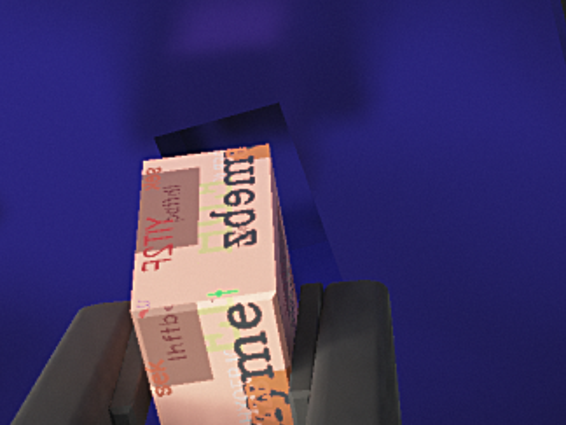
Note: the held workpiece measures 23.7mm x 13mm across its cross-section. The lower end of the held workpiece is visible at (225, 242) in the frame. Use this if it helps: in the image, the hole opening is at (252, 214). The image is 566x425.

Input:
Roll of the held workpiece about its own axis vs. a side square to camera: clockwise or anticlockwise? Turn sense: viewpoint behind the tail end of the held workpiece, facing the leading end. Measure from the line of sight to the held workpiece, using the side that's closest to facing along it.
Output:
Anticlockwise

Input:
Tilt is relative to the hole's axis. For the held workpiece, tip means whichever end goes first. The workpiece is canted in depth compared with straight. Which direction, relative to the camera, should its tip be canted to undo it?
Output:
Away from the camera

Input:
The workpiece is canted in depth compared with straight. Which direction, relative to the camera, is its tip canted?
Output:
Toward the camera

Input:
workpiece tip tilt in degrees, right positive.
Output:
-3

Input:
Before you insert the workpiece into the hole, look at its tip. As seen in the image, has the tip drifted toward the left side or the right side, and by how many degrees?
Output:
The left side, 3 degrees

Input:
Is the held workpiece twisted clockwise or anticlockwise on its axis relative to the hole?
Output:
Clockwise

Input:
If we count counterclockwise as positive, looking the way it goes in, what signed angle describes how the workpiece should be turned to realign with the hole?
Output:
10°

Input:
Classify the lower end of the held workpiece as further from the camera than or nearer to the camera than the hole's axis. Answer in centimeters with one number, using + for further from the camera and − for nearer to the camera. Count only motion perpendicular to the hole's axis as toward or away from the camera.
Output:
-0.3

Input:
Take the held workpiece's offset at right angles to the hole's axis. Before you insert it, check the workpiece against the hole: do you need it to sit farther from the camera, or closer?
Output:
Farther

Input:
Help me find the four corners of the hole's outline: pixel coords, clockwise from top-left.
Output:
(153, 137), (279, 102), (345, 286), (228, 318)

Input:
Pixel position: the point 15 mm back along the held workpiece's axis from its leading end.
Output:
(226, 327)

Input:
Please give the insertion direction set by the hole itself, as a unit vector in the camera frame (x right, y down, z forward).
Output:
[-0.09, -0.50, 0.86]

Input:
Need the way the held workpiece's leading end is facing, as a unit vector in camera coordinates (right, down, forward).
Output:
[-0.14, -0.57, 0.81]

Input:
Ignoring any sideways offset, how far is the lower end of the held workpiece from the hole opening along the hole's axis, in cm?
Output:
1.3 cm

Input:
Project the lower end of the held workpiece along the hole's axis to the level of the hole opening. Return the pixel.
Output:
(231, 188)
